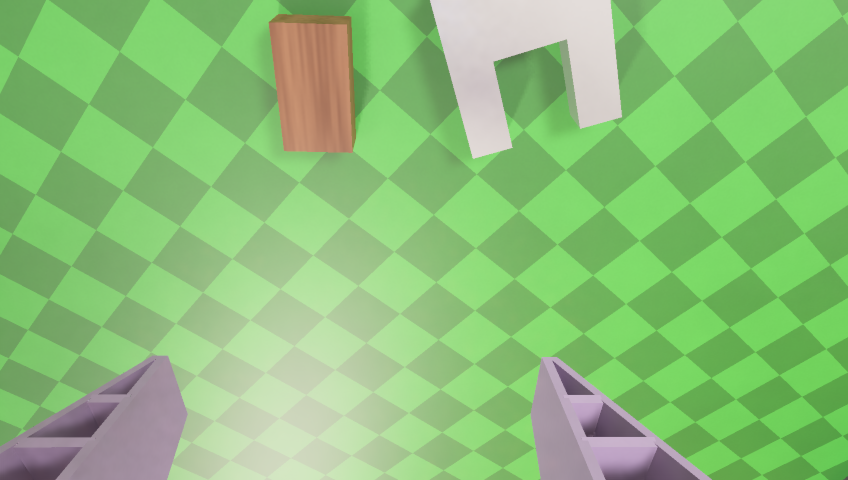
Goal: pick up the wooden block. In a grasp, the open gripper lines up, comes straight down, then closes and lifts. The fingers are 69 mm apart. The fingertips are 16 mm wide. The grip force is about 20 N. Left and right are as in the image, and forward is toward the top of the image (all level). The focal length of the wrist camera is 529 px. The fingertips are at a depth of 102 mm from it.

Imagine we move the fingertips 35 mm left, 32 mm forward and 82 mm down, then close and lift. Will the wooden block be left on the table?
No.
